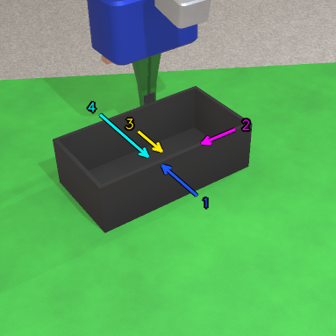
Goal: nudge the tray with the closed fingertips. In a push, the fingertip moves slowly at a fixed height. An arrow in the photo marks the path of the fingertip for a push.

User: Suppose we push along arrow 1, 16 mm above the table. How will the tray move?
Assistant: It slides along with almost no turn.
